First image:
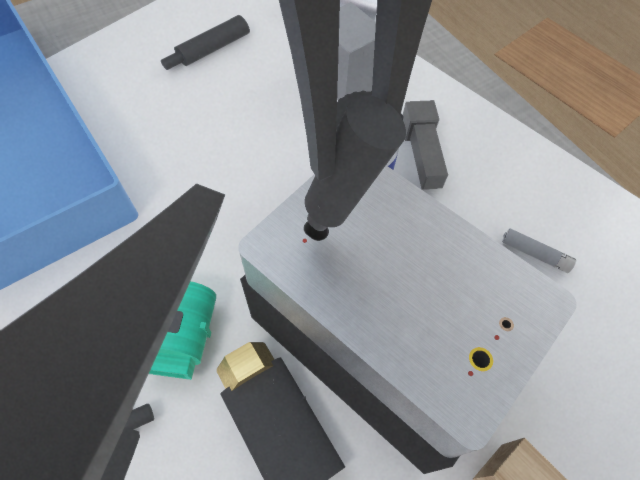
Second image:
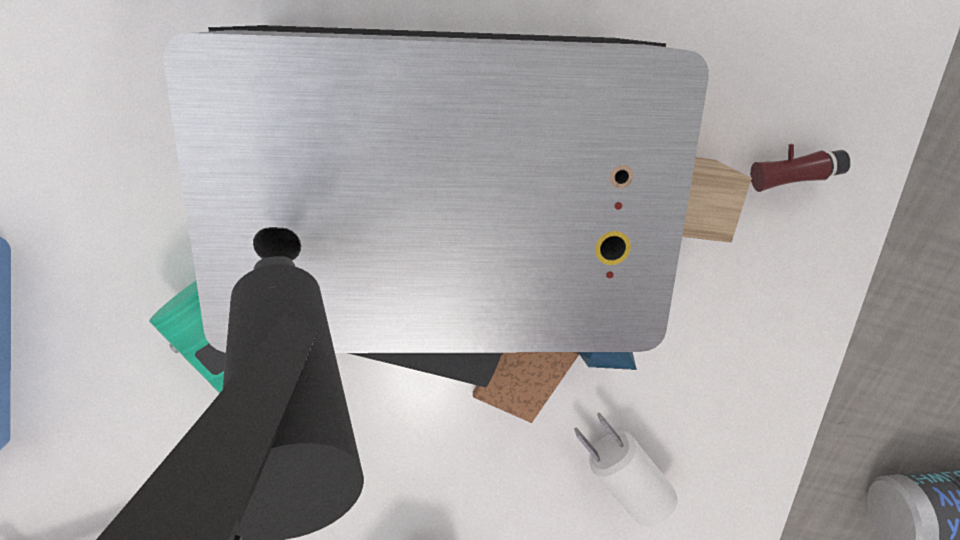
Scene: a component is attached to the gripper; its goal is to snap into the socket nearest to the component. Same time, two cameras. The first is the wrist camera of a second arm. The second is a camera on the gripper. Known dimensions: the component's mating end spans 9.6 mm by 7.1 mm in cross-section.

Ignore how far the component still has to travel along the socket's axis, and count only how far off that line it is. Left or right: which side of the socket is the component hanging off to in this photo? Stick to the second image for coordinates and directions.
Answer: right
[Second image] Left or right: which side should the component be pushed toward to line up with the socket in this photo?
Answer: left
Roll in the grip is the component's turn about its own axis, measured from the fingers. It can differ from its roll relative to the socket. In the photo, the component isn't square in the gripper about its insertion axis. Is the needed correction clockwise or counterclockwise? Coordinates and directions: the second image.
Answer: Clockwise
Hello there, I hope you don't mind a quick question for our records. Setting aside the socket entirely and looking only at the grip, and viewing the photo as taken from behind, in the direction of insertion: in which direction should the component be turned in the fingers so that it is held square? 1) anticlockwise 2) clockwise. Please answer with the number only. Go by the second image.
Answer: 2
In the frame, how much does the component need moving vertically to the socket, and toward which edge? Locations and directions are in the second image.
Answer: 2.0 mm, toward the top edge
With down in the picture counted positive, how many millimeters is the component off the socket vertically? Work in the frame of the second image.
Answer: 2.0 mm
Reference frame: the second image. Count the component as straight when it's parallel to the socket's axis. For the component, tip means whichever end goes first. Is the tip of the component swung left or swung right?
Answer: It's swung left.
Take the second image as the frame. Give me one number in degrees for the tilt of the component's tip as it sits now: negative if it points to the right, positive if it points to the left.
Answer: +15°
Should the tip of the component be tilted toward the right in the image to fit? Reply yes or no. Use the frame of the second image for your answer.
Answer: yes
